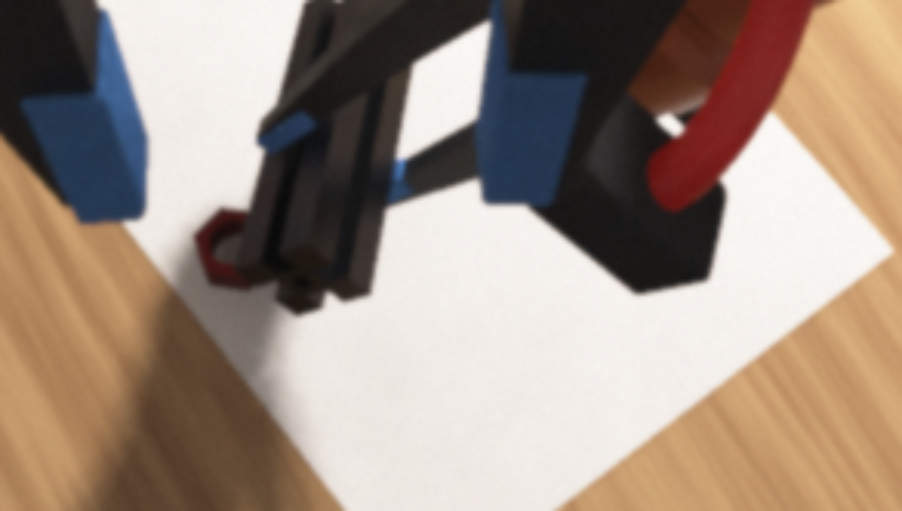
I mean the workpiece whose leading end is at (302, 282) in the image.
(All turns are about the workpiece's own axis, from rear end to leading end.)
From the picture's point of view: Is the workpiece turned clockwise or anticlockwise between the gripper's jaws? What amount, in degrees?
10.2 degrees clockwise

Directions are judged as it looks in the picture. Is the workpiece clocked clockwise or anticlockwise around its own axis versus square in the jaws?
clockwise

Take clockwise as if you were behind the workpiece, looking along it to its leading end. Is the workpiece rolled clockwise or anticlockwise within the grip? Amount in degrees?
10.2 degrees anticlockwise
